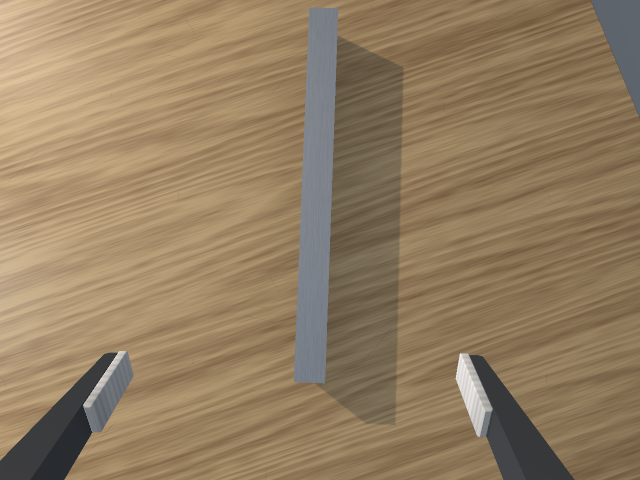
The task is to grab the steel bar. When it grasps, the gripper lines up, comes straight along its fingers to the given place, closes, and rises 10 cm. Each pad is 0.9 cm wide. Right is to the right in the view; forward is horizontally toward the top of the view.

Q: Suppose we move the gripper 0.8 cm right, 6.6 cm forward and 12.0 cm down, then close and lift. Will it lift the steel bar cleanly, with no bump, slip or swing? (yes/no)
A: no

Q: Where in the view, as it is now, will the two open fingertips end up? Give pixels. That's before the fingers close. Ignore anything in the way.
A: [245, 202] and [405, 202]

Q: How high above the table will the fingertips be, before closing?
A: 3.9 cm
